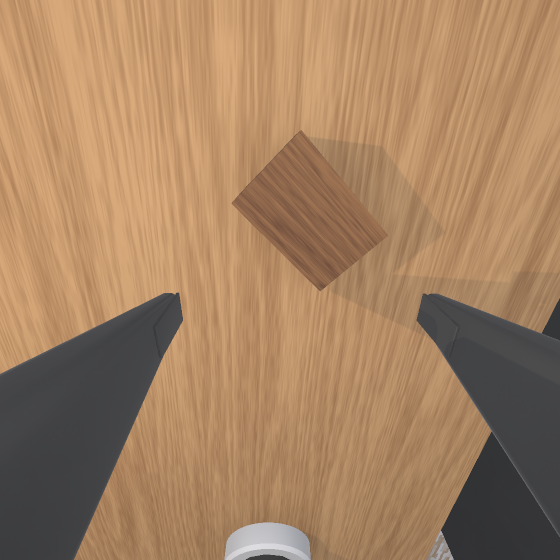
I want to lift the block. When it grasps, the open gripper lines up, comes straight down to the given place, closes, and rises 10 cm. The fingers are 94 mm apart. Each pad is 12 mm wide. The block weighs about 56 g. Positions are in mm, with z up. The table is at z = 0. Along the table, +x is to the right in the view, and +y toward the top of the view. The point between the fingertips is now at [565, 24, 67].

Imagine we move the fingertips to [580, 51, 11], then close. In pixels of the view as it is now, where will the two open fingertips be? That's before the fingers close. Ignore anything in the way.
[235, 210] and [410, 211]

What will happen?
It's held firmly, and lifts cleanly.
